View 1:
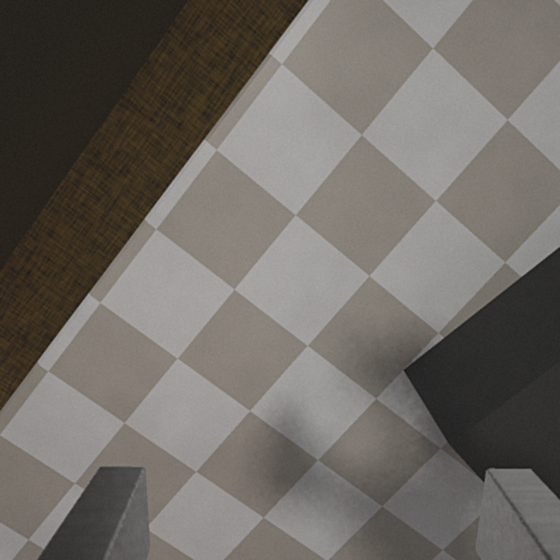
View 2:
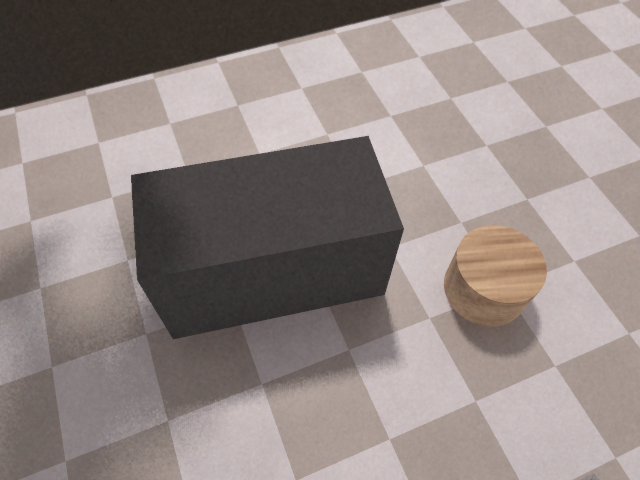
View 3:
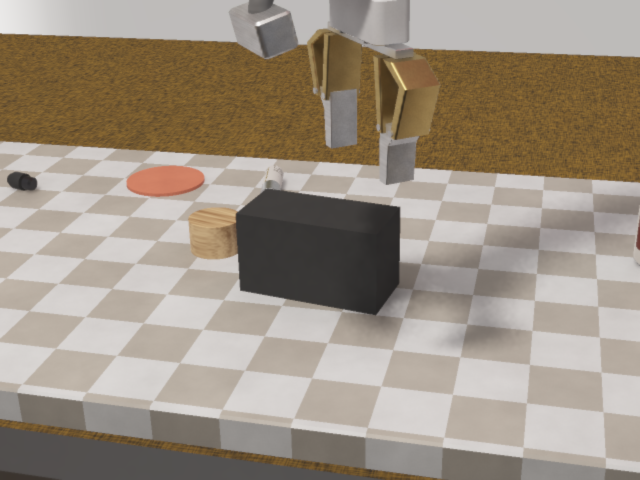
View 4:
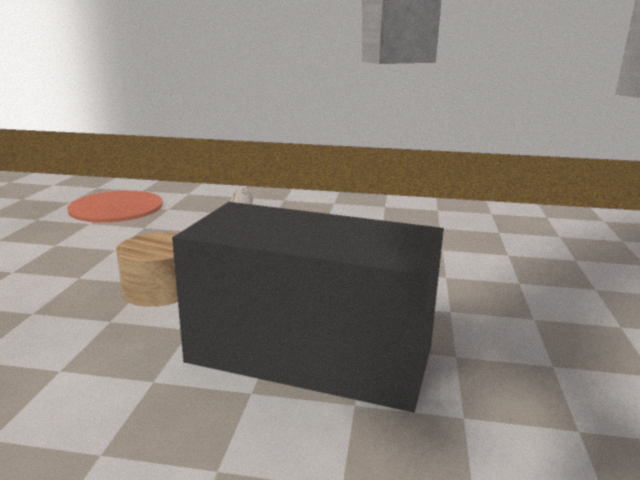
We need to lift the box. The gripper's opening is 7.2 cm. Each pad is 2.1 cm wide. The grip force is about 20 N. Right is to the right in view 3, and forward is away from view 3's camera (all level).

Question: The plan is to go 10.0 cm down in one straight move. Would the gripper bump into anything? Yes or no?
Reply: No
